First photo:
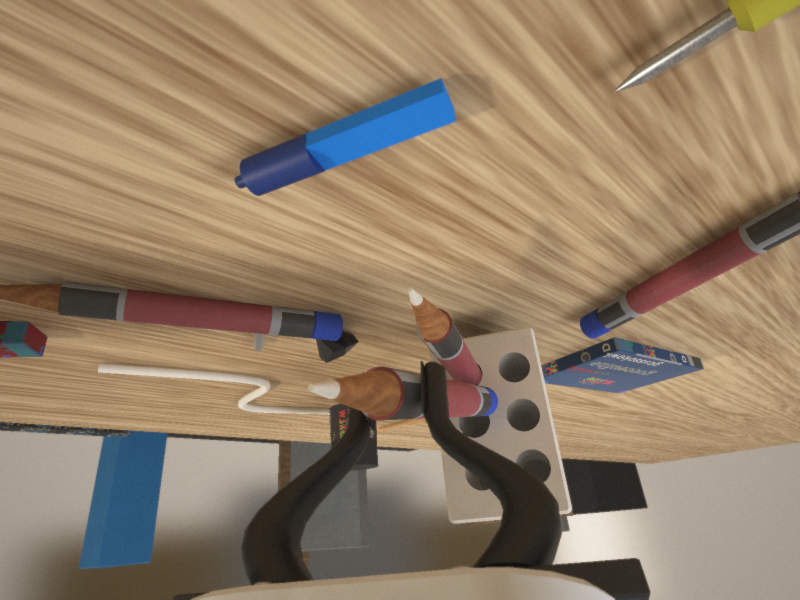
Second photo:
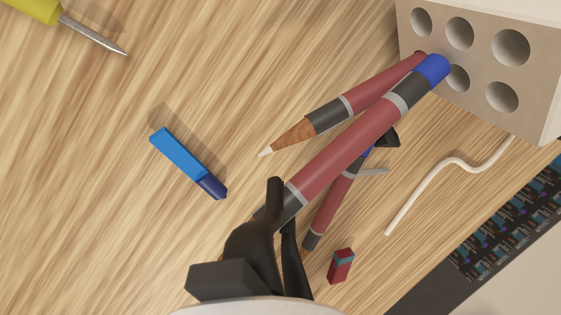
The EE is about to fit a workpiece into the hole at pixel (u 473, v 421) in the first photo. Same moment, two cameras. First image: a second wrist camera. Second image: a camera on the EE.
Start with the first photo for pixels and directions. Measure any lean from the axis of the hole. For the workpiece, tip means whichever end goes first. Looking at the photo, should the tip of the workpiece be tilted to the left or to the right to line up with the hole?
To the left.
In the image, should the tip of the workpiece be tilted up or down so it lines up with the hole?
down
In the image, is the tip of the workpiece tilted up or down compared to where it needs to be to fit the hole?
up
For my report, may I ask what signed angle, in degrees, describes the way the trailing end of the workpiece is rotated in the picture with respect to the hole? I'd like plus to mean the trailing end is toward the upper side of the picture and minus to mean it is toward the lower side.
-10.3°
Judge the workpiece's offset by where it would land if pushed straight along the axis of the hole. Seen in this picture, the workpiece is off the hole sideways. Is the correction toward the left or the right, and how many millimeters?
Toward the left, 6 mm
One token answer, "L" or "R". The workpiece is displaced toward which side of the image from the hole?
R
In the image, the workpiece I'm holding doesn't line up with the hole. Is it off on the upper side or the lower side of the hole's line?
upper
